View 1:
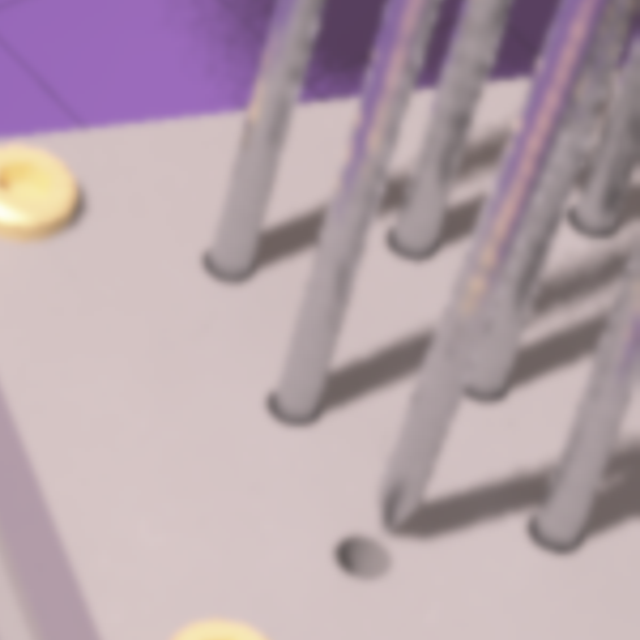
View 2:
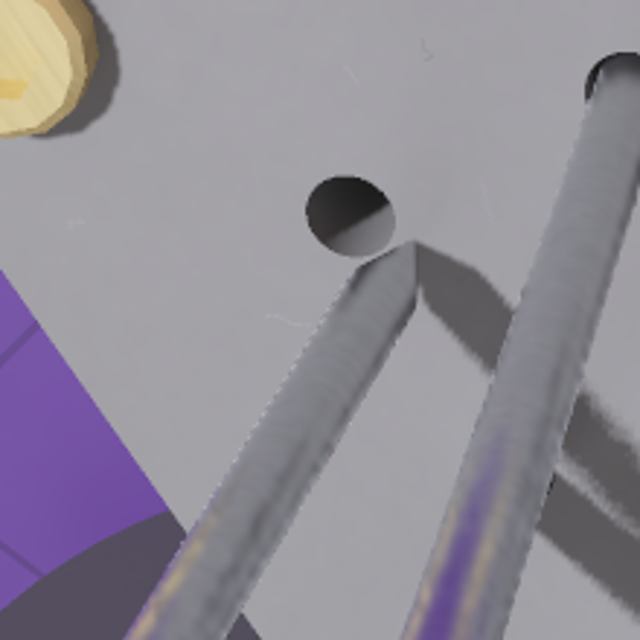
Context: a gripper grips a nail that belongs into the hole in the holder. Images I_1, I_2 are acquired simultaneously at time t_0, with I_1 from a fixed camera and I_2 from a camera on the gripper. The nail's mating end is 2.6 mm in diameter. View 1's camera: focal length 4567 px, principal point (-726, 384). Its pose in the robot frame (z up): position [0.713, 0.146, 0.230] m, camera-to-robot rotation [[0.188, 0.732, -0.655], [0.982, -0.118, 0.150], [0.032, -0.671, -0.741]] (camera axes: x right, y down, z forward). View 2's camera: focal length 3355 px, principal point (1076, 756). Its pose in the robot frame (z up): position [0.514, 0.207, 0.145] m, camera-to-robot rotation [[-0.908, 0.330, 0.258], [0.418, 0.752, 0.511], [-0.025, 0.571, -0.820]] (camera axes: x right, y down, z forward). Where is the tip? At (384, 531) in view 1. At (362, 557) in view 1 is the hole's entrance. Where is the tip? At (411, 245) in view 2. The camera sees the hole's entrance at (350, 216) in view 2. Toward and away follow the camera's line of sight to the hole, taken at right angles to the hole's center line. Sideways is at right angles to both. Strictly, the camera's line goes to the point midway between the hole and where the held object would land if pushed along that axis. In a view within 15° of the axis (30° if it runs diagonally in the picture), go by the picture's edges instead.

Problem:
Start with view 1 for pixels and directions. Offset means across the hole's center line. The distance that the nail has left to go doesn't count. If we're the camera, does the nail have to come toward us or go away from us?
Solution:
toward us
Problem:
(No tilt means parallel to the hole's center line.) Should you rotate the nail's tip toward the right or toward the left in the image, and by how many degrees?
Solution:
Toward the right, 2°
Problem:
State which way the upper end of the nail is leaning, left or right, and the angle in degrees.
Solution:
Right, 2 degrees
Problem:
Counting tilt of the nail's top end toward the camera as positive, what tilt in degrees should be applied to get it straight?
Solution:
-5°
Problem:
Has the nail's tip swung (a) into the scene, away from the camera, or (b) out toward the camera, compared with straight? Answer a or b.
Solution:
a
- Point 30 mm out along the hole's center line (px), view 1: (484, 183)
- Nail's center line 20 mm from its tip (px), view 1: (468, 315)
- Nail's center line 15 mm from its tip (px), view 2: (284, 455)
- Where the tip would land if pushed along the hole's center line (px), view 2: (412, 243)
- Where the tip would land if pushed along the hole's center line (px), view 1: (383, 533)
